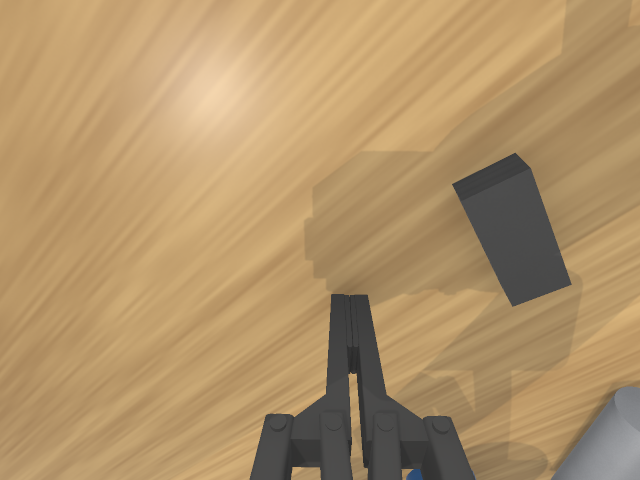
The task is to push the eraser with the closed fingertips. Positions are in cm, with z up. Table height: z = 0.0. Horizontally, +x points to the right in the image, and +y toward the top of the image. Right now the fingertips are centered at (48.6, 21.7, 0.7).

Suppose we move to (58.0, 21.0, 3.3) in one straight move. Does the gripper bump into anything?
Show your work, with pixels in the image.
Path of the gripper's tip: (348, 308) to (621, 378)
Height above the table: 0.7 cm to 3.3 cm
Nothing is in the way.
Answer: No
